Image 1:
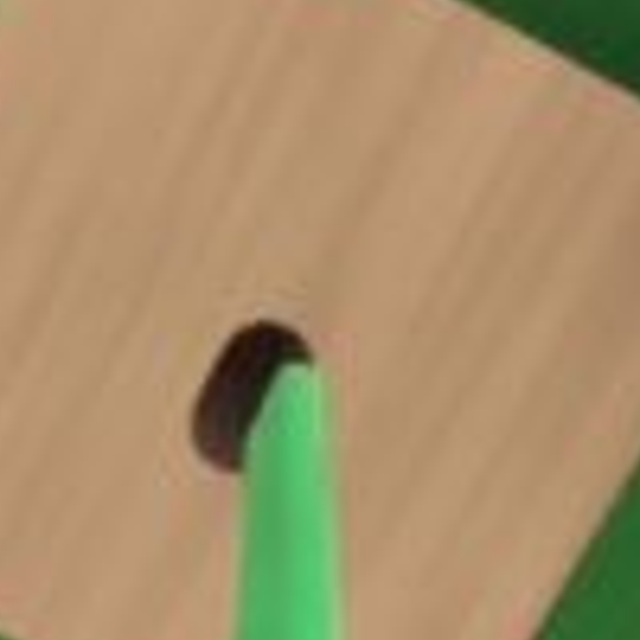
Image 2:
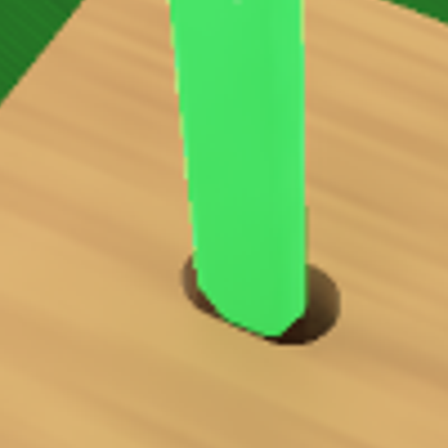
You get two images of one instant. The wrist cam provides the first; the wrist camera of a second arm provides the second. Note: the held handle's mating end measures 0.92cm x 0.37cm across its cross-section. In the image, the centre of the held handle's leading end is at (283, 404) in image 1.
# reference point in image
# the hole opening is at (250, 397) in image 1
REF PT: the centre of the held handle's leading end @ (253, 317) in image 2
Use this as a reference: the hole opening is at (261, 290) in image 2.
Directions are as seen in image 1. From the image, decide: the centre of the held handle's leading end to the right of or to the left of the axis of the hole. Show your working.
Leading end at (283, 404), hole at (250, 397)
Gap along the axis ≈ 0.2 mm
Pushed straight in, it lands at (283, 404)
Its miss has a component of 32.7 px to the right
Scale that way ≈ 11.84 px/mm
Offset = 32.7 / 11.84 = 2.8 mm
So: Right
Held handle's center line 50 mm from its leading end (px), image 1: (281, 596)
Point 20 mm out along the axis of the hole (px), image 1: (245, 458)
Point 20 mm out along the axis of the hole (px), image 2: (253, 134)
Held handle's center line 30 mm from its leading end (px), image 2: (239, 70)
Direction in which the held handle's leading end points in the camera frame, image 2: [-0.02, 0.53, 0.85]
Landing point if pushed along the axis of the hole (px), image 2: (253, 318)
